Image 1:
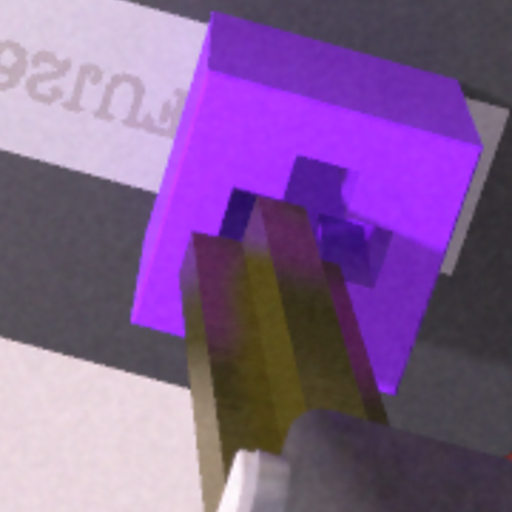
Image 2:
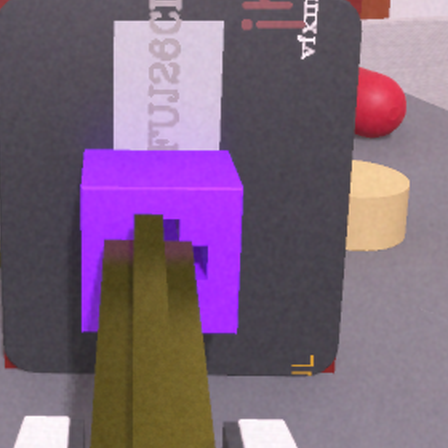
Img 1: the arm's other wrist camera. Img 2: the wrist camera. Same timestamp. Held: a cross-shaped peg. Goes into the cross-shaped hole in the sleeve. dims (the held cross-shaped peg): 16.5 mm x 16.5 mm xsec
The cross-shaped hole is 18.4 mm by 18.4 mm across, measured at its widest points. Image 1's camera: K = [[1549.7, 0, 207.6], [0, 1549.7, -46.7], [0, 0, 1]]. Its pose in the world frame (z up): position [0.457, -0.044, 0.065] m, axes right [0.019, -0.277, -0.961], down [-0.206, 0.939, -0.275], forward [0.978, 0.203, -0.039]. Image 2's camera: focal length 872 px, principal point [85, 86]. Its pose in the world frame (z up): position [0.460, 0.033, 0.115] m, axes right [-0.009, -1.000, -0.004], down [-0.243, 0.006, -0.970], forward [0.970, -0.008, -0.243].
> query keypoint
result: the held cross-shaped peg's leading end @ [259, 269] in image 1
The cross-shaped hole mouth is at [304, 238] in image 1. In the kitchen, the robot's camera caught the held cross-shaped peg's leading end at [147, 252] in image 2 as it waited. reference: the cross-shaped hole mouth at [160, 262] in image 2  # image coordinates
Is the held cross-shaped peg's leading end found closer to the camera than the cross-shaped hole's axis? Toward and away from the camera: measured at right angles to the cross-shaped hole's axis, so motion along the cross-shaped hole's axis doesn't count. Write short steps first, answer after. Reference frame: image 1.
Image 1: tip at [259, 269], cross-shaped hole at [304, 238]
Image 2: tip at [147, 252], cross-shaped hole at [160, 262]
Let g be the gap along the axis, d the offset away from image 1's camera, and s the offset to the right in image 1
s ≈ -5.0 mm
In image 1 it looks 3.0 mm out along the axis: 0.41 g + 0.91 d + 0.03 s = 3.0
In image 2 it looks -2.2 mm across the axis (right is positive): -0.98 d + 0.19 s = -2.2
Solving: g = 4.9 mm, d = 1.3 mm
=> no

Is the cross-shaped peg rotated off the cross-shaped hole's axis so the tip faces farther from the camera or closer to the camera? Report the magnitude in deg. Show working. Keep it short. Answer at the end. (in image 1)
If it were straight, the cross-shaped peg would be seen about 26° from end-on
It's seen about 29° from end-on
Its back end leans 29 - 26 = 3° farther from the camera, so its tip points closer to the camera
=> closer, 3°
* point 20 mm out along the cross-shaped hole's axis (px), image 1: [310, 324]
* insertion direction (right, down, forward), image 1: [0.03, -0.24, 0.97]
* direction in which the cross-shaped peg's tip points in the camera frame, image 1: [-0.07, -0.30, 0.95]
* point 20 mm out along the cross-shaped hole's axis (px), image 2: [166, 313]
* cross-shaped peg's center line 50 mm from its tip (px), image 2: [152, 447]
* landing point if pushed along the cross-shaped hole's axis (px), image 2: [146, 241]
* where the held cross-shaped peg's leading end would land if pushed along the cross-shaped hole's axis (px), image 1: [259, 249]

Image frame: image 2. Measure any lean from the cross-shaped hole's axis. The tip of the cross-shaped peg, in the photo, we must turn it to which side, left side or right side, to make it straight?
left

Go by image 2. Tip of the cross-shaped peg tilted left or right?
Right
